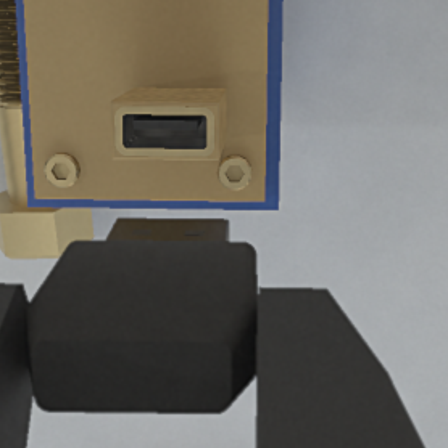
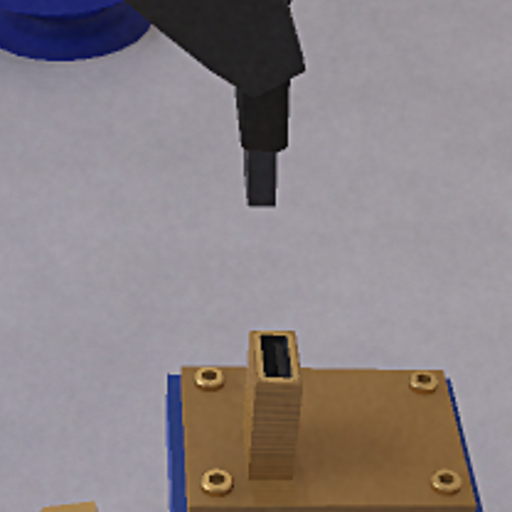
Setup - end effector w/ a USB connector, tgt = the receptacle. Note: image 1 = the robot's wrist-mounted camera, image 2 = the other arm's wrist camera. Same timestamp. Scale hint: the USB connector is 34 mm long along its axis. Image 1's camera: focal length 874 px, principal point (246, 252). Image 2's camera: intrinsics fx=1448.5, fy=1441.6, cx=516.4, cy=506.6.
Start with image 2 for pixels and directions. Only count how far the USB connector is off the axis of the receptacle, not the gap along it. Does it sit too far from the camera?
No.
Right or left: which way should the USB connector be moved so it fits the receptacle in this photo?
right
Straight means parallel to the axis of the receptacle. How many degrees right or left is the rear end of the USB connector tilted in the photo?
2° left.
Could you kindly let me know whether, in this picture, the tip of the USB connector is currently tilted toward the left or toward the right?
The tip is tilted toward the right.
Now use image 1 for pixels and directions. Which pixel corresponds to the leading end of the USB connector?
(173, 237)
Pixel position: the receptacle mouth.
(164, 131)
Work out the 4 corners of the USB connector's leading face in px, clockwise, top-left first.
(116, 217), (229, 218), (229, 258), (117, 257)
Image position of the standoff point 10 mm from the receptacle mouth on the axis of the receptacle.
(156, 141)
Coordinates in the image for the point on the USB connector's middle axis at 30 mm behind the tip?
(138, 355)
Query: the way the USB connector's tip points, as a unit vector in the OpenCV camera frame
[0.01, -0.31, 0.95]
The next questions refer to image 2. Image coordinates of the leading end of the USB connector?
(259, 186)
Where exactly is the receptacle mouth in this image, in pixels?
(275, 356)
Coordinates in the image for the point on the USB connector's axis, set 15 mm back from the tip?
(261, 106)
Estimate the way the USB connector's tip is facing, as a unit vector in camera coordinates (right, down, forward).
[-0.15, 0.69, 0.70]
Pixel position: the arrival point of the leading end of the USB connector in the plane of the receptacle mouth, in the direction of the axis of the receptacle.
(245, 373)
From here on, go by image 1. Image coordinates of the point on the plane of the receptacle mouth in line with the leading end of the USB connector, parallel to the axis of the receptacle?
(200, 171)
